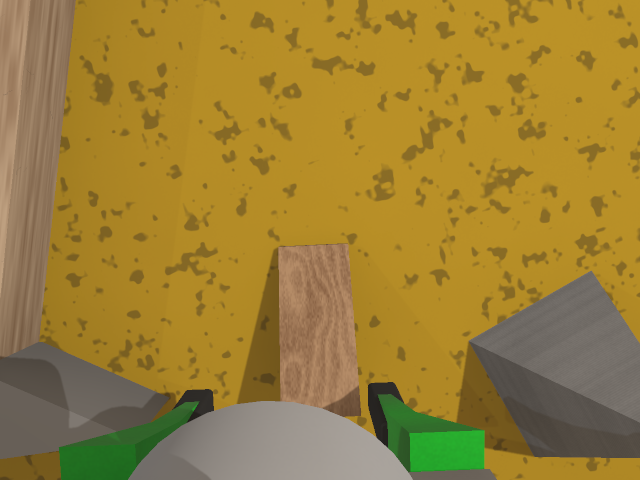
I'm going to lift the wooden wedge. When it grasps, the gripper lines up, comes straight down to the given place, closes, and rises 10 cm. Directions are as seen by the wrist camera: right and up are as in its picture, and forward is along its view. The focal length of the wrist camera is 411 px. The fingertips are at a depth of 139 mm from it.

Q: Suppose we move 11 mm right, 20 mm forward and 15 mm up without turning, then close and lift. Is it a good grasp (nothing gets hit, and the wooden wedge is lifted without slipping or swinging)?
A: Yes
